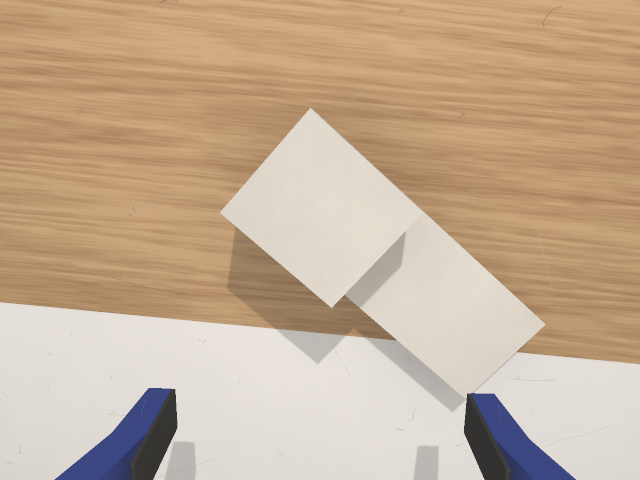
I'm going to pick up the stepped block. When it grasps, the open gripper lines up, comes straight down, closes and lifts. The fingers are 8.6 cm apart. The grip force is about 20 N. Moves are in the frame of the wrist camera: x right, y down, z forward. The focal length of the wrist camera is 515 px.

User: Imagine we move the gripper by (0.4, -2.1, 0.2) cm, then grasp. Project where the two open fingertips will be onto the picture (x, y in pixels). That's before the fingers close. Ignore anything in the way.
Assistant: (191, 337) and (476, 342)

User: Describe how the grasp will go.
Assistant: The fingers miss it, and close on air.

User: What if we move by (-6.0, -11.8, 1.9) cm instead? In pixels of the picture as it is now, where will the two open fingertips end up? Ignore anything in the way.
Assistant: (12, 36) and (268, 39)

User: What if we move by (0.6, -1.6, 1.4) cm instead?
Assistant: (206, 345) and (470, 349)
